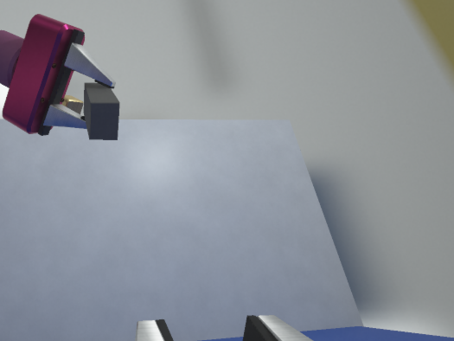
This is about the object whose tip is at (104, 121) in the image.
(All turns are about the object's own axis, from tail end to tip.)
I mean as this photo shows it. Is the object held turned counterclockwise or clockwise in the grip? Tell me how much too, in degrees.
counterclockwise, 19°

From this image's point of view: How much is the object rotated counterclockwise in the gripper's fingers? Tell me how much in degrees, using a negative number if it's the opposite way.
19
